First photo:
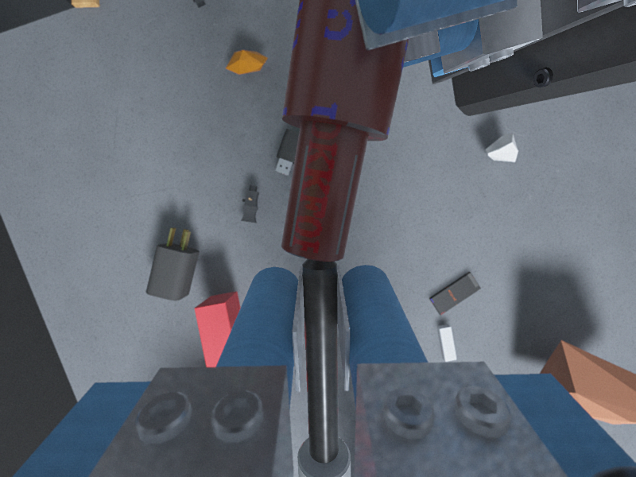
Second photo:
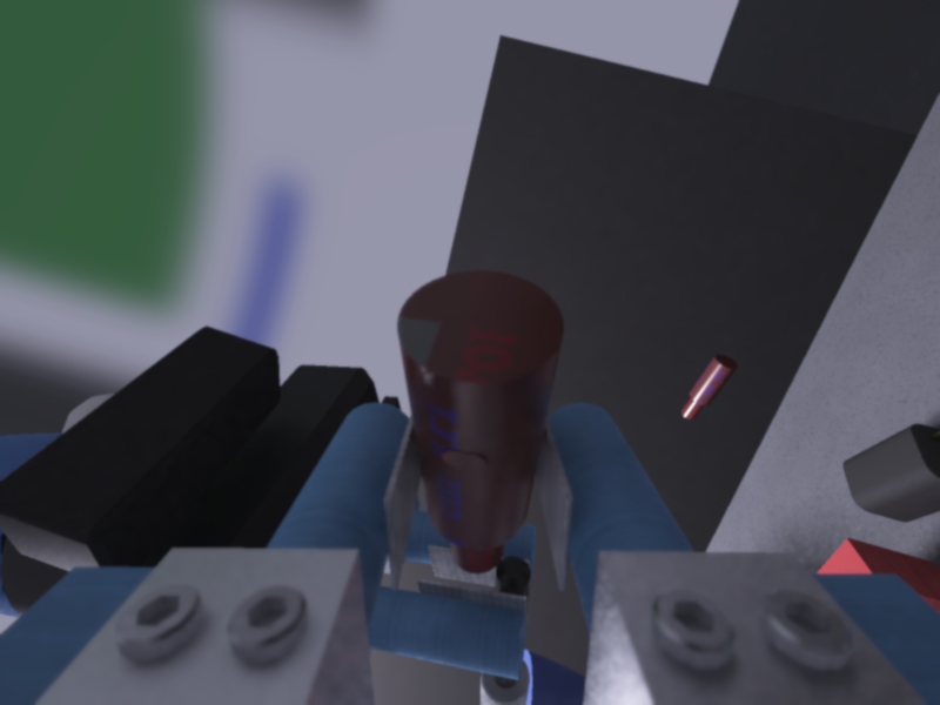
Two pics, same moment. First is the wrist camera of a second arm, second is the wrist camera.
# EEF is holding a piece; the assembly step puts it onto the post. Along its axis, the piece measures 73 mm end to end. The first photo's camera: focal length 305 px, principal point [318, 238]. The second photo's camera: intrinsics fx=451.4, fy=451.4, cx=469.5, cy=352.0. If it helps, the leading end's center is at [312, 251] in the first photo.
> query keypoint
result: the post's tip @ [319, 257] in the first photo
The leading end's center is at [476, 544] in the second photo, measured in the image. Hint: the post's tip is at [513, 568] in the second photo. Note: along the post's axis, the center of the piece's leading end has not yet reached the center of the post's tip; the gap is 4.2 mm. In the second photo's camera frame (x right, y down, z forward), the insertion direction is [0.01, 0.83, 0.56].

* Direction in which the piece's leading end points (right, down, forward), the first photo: [-0.18, 0.96, 0.19]
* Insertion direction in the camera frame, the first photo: [0.02, 0.97, 0.25]
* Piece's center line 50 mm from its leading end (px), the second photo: [478, 425]
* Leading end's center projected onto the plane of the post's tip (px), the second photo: [476, 554]
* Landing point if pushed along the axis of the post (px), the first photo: [313, 270]
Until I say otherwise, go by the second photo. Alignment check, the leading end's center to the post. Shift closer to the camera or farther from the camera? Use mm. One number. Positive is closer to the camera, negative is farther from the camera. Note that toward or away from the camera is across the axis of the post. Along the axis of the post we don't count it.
2.8
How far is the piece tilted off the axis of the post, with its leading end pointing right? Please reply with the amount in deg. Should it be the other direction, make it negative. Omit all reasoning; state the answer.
-1
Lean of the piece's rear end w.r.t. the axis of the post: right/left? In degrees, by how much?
Right, 1°
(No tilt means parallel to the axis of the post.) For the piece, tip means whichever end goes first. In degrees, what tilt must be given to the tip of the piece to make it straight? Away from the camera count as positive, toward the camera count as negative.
-12°
